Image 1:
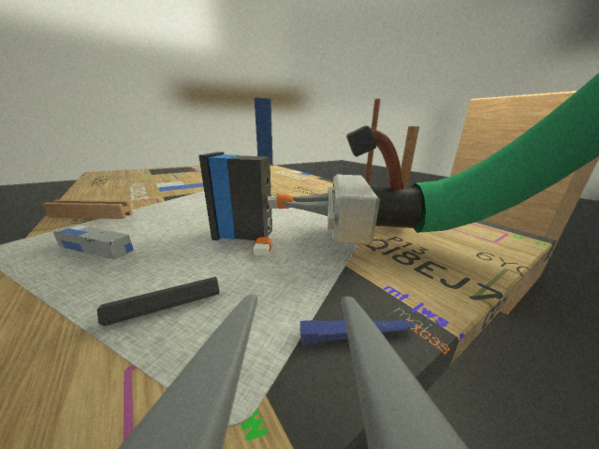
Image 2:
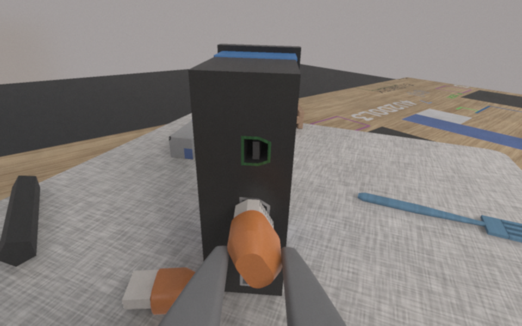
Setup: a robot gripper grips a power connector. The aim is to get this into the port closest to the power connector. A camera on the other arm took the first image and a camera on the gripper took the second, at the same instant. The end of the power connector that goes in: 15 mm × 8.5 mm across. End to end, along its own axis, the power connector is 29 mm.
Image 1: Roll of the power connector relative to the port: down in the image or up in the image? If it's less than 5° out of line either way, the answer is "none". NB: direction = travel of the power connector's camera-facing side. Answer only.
Down

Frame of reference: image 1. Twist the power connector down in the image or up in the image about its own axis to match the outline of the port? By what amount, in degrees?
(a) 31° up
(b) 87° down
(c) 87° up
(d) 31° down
a

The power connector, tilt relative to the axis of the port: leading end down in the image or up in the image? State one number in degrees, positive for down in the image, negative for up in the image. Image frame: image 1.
5

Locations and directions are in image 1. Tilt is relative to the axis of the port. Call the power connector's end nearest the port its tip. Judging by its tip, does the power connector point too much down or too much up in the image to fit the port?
down

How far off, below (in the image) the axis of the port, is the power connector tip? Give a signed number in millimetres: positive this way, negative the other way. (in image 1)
-1.9
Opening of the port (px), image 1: x=268, y=203
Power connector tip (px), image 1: x=269, y=201
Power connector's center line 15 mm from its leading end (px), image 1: x=281, y=201
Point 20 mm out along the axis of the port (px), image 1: x=284, y=204
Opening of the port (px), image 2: x=254, y=217
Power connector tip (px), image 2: x=256, y=215
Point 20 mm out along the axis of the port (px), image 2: x=248, y=256
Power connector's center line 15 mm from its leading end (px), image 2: x=255, y=240
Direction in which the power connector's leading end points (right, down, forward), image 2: [0.00, -0.37, 0.93]
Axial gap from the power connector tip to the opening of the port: 0.8 mm
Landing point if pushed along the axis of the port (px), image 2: x=256, y=214
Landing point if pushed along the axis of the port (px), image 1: x=268, y=201

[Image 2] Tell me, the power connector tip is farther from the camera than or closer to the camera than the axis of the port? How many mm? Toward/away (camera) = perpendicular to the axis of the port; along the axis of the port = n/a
1.8 mm closer

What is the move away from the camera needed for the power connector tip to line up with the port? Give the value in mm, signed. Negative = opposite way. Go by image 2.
1.8

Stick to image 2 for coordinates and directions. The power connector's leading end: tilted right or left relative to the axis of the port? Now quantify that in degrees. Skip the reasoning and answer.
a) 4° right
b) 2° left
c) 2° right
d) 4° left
d

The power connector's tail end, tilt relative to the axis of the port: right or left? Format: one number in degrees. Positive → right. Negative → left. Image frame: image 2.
4
